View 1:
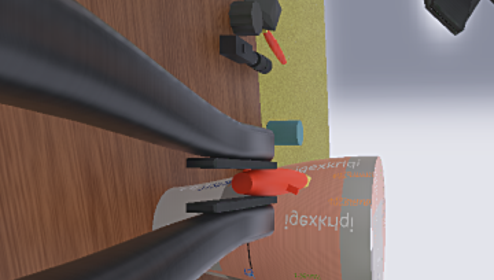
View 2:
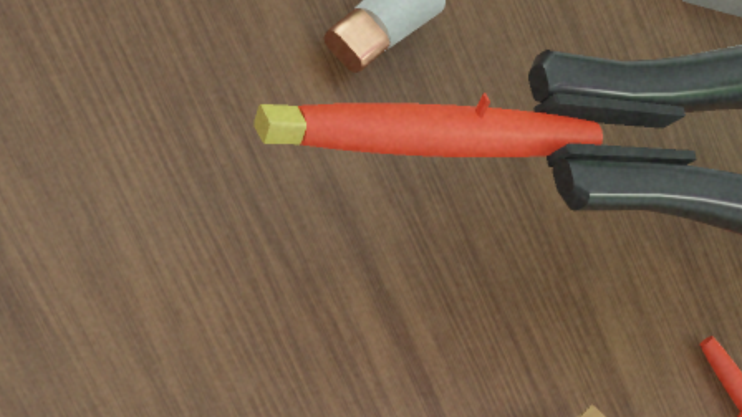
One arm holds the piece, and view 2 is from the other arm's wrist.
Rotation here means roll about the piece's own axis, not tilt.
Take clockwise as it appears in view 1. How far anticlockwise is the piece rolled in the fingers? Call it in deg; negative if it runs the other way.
-24
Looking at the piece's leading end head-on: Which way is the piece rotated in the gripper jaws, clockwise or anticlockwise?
anticlockwise
